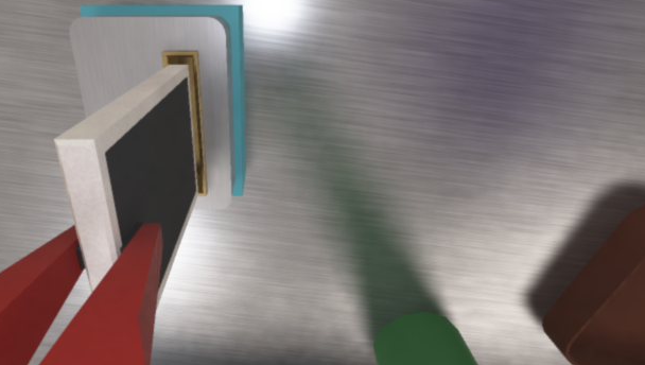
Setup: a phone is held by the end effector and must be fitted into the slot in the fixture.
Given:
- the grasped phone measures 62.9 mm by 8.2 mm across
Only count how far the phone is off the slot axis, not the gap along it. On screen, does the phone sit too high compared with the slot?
No
